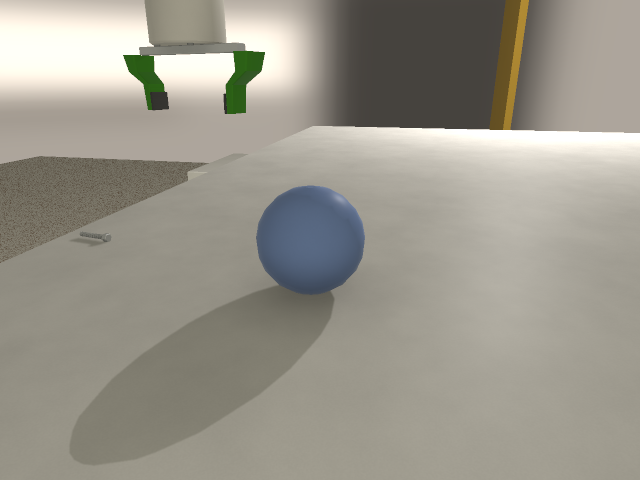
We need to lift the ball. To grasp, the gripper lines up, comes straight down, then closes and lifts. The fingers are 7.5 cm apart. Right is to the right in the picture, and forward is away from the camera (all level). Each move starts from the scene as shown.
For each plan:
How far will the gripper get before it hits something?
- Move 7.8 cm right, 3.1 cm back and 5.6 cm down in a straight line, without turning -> All the way
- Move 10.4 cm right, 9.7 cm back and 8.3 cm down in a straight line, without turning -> About 10.2 cm
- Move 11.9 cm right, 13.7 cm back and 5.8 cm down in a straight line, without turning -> About 11.8 cm
